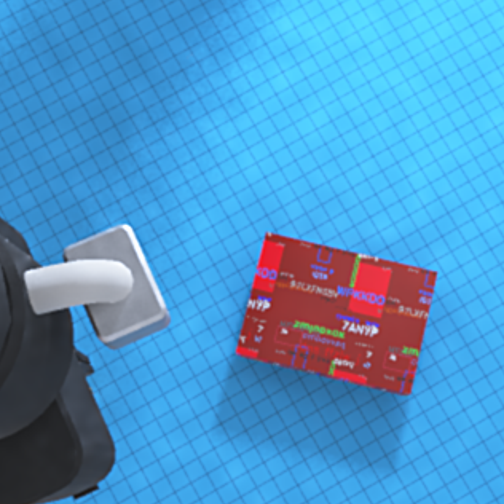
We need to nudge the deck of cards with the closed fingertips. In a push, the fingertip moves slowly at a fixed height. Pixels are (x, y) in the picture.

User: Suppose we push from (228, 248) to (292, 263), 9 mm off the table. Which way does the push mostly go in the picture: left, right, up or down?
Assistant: right

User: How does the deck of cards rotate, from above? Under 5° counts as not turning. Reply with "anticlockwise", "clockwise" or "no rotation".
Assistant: clockwise
